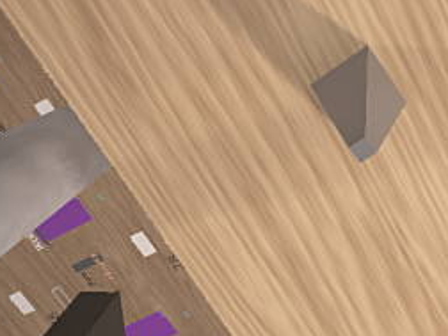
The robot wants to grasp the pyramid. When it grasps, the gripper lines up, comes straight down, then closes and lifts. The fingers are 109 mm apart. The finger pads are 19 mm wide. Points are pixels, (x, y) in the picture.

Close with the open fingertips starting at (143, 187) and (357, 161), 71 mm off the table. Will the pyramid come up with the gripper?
No
